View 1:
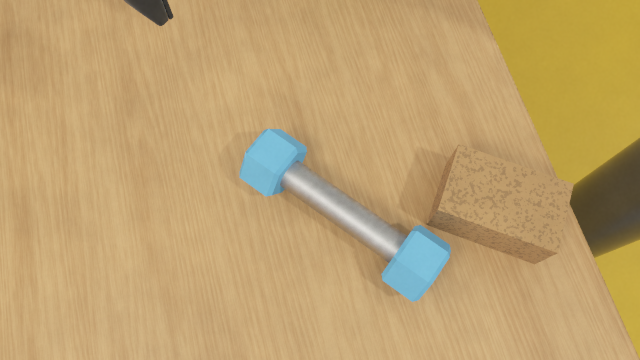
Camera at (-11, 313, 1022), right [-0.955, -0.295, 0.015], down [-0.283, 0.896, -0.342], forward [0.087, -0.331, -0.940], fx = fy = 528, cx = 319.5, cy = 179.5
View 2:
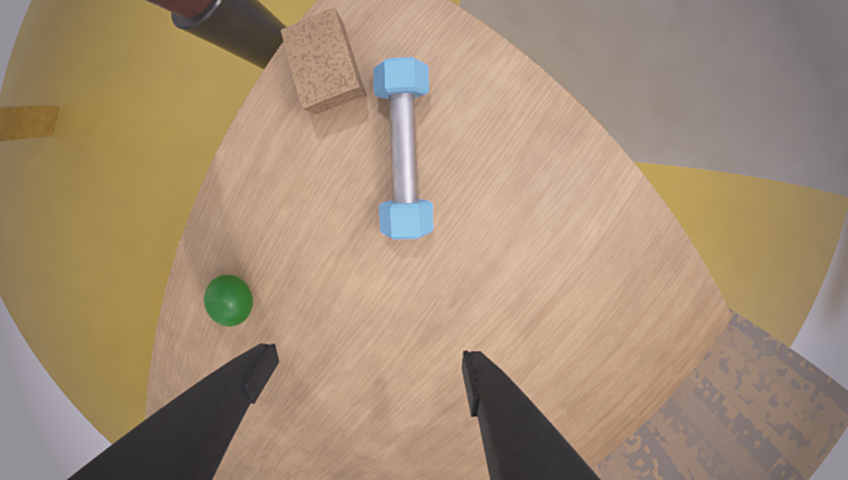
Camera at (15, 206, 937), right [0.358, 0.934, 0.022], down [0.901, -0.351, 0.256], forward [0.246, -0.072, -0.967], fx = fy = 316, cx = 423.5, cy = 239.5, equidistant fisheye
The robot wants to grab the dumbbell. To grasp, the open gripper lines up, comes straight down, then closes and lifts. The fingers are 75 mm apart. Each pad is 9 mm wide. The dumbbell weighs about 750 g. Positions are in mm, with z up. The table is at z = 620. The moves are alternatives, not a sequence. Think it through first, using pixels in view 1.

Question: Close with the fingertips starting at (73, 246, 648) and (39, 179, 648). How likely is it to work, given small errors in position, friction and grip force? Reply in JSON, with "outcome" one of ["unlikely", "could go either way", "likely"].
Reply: Open fingertips: (228, 241) and (301, 171)
Their height above the table: 28 mm
Way in: a finger hits the dumbbell at (306, 172).
Answer: {"outcome": "unlikely"}

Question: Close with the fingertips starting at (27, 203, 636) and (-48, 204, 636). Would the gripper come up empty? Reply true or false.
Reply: Open fingertips: (307, 209) and (402, 239)
Their height above the table: 16 mm
Way in: a finger hits the dumbbell at (412, 236).
Answer: true

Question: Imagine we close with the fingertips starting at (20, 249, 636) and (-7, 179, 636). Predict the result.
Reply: Open fingertips: (297, 269) and (359, 193)
Their height above the table: 16 mm
Way in: clear.
The fingers overlap it by 18 mm from their tips.
Width at the pads: 23 mm
Once gripped, the pads press on it head-on.
Weight: about 750 g
Center of mass: (342, 210), 1 mm horizontally from the middle of where it's gripped
The pads can hold that.
Answer: It's held firmly, and lifts cleanly.

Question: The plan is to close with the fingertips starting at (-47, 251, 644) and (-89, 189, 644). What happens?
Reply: Open fingertips: (387, 298) and (464, 234)
Their height above the table: 24 mm
Way in: a finger hits the box at (470, 221).
Answer: A finger hits the box on the way in.
